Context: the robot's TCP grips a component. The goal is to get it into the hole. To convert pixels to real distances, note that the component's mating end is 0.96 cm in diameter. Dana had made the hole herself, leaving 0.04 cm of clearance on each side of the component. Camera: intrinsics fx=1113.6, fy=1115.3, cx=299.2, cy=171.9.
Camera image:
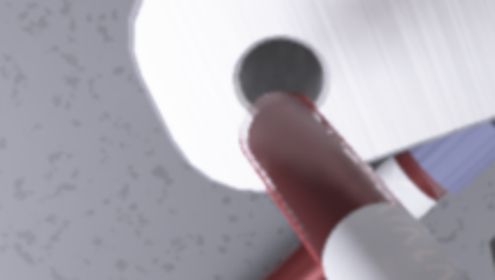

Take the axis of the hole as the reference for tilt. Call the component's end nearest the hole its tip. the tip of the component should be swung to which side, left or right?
right
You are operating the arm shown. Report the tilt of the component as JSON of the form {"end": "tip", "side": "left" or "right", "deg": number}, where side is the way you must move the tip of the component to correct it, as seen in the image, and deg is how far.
{"end": "tip", "side": "right", "deg": 21.3}
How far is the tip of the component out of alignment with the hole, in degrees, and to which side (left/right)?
21.3 degrees, left
